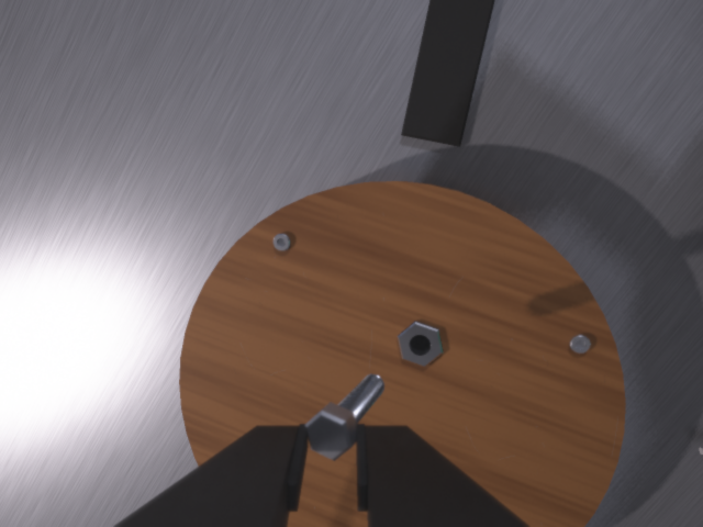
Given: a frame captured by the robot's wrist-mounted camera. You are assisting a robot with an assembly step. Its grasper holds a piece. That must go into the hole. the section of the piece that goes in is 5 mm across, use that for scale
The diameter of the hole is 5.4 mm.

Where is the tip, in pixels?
[374, 384]
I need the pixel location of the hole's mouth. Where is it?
[419, 345]
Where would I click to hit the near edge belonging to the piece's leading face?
[376, 374]
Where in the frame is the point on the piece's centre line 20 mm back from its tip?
[337, 425]
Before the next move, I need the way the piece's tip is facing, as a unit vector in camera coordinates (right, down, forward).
[0.36, -0.15, 0.92]
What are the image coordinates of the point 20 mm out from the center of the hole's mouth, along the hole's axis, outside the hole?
[415, 373]
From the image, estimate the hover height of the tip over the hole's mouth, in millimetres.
25.0 mm
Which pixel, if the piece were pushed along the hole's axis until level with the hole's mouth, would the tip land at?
[387, 348]
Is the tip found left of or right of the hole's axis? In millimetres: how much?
Left, 7.7 mm
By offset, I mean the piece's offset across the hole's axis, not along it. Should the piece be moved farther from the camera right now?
No
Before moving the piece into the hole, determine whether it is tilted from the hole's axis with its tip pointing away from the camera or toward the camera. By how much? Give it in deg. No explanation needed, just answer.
Toward, 3°
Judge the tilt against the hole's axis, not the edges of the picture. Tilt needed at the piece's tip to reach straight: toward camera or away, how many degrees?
Away, 3°
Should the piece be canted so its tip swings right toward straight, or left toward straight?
Left
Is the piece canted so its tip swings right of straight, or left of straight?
Right
